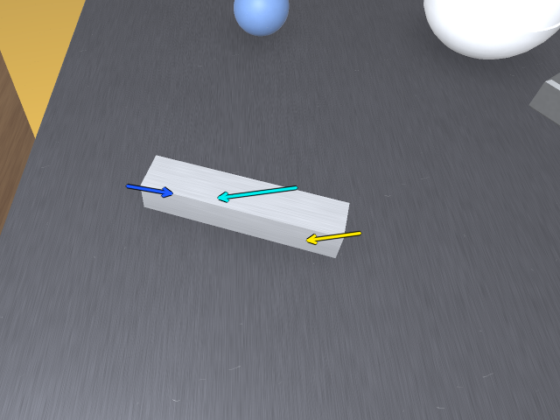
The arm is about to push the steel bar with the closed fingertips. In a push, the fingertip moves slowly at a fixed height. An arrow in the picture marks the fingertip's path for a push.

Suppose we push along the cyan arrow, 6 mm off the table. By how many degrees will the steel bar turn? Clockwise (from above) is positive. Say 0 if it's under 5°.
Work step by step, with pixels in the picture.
The push goes from (295, 187) to (219, 197).
In the picture, it goes mostly left.
The center of mass is at (242, 205). Projected to the push's height, it's at (242, 211).
The push's line passes above the center of mass.
Pushing left, above the center of mass, turns it counterclockwise.
Answer: -7
